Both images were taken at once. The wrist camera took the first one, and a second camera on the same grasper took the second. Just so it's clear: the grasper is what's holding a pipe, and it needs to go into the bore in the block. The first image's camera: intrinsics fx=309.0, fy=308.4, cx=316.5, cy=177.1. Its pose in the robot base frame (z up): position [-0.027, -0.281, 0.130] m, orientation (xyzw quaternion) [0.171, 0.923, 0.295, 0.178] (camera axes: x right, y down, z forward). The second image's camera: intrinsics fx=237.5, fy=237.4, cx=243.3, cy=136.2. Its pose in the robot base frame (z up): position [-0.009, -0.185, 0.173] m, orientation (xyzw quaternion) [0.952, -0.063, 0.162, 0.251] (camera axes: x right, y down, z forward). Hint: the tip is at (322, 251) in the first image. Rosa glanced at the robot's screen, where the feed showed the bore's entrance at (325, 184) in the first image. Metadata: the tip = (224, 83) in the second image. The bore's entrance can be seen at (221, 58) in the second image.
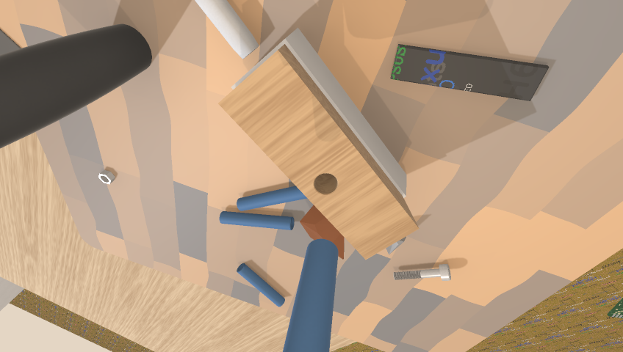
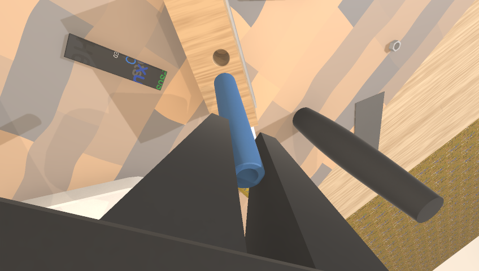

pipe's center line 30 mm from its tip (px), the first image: (308, 340)
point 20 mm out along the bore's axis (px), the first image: (328, 210)
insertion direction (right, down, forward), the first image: [-0.01, -0.46, 0.89]
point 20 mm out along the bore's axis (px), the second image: (219, 69)
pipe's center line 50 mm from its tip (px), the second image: (242, 158)
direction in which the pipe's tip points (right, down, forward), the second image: [-0.17, -0.61, 0.78]
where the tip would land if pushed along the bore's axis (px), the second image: (226, 57)
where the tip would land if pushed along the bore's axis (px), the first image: (319, 187)
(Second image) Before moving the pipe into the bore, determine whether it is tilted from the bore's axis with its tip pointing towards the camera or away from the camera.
towards
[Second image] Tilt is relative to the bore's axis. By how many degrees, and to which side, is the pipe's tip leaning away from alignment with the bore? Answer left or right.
7.2 degrees, left
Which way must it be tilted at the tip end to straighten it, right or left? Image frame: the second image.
right
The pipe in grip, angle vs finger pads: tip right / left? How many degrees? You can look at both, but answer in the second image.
left, 7.8 degrees
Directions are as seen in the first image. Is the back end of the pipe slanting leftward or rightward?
It slants leftward.
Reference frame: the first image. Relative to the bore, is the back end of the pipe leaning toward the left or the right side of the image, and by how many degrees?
Toward the left side, 7.7 degrees
